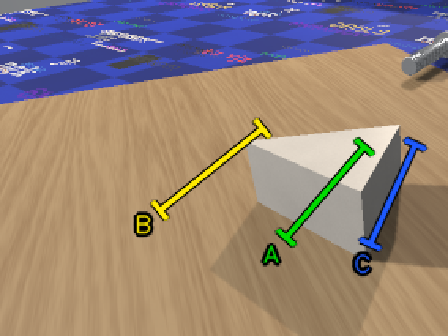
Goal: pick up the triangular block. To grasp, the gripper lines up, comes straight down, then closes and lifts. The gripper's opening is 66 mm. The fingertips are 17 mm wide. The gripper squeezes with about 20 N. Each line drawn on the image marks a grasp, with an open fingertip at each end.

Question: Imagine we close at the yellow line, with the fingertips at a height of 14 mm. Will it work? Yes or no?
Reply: No
